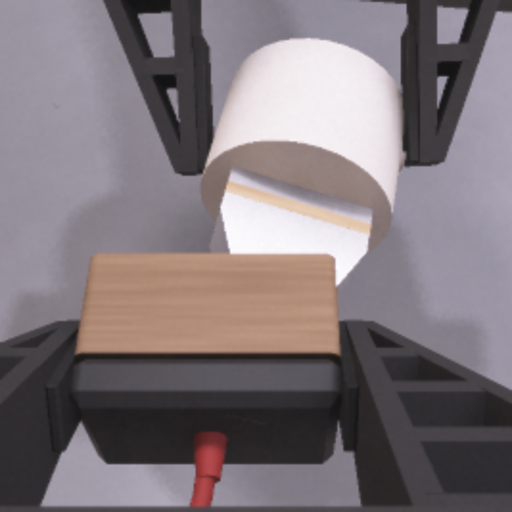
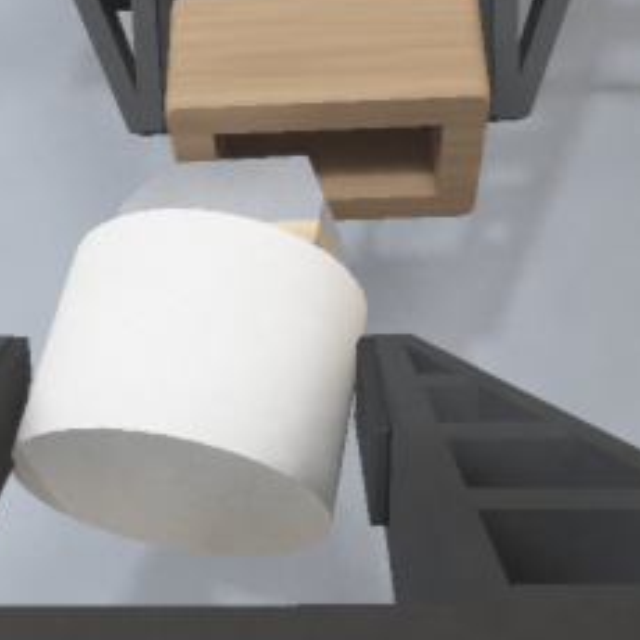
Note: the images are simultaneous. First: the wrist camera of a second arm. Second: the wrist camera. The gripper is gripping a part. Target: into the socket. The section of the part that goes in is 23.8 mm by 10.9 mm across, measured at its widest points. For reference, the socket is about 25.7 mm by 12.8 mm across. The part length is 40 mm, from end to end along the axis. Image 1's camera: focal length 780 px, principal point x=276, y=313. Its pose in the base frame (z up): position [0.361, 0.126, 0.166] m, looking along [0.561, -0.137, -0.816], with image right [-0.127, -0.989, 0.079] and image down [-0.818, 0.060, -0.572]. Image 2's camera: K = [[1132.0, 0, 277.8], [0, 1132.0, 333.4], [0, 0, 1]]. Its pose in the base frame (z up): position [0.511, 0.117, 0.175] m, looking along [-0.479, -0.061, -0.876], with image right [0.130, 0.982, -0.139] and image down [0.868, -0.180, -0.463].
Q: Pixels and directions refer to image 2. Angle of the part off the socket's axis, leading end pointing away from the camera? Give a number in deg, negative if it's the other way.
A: 0
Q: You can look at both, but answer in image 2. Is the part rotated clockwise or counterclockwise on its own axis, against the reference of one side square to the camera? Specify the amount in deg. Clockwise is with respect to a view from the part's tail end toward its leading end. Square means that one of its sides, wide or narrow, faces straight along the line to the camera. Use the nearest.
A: counterclockwise, 27°
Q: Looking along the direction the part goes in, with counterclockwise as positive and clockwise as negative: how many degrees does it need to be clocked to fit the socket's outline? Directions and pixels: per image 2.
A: -14°
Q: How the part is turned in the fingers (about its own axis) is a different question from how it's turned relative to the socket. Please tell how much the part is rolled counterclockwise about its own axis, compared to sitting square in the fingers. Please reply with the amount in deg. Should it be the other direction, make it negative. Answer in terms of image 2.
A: 17
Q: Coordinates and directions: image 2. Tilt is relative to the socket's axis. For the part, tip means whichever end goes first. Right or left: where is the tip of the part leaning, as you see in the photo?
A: right
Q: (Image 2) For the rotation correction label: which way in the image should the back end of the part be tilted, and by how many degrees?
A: Right, 10°
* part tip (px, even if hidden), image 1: x=278, y=284
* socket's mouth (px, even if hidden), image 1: x=217, y=295
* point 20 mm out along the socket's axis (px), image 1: x=222, y=197
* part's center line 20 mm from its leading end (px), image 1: x=299, y=189
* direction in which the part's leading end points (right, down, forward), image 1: [-0.18, 0.83, -0.53]
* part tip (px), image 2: x=247, y=181
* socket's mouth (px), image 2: x=328, y=165
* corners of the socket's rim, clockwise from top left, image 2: x=212, y=134, x=443, y=124, x=436, y=195, x=224, y=203
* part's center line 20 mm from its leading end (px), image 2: x=211, y=328
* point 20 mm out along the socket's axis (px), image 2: x=333, y=313
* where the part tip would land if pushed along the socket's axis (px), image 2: x=247, y=167
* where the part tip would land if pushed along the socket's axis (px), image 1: x=278, y=294
